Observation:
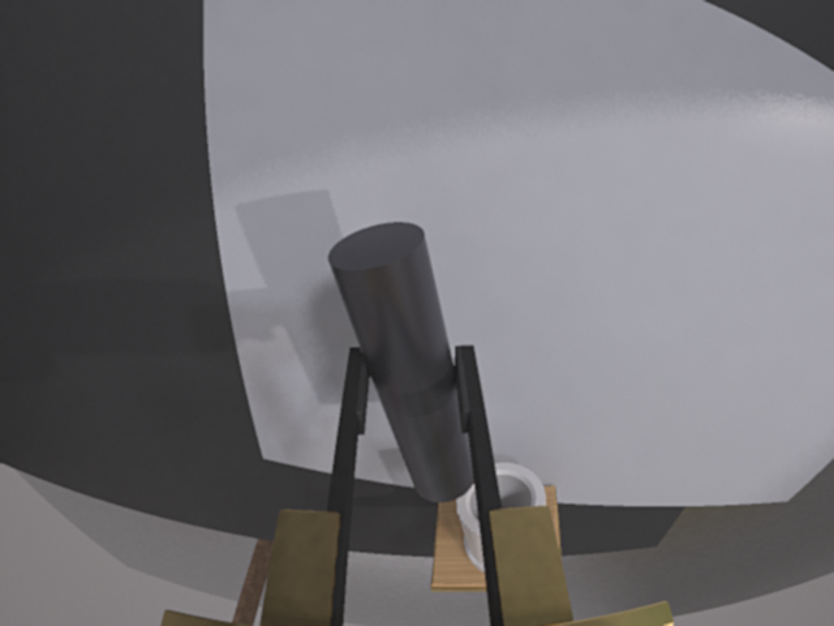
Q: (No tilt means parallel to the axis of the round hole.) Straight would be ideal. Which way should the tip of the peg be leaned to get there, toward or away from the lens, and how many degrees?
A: Away from the lens, 2°
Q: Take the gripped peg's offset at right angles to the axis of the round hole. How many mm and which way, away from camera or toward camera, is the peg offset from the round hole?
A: 4.7 mm toward the camera.
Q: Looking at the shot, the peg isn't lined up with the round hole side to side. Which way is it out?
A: Left
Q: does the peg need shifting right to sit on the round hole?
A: yes
